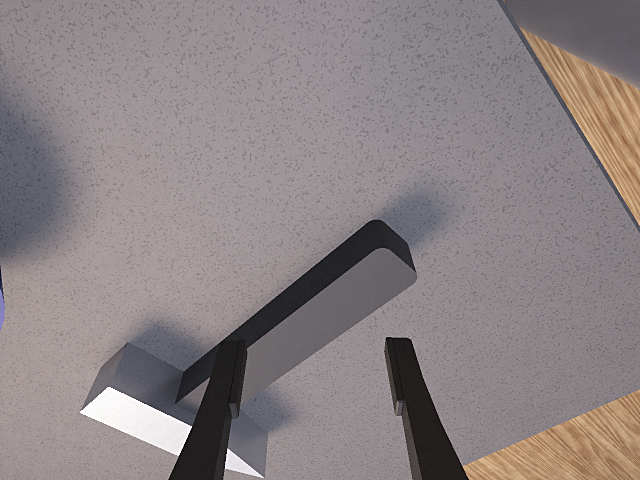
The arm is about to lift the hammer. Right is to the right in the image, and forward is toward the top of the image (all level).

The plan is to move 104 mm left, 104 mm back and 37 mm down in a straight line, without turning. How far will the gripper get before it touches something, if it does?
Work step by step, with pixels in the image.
Path of the gripper's tip: (315, 344) to (123, 425)
Height above the table: 74 mm to 37 mm
Nothing is in the way.
Answer: All the way
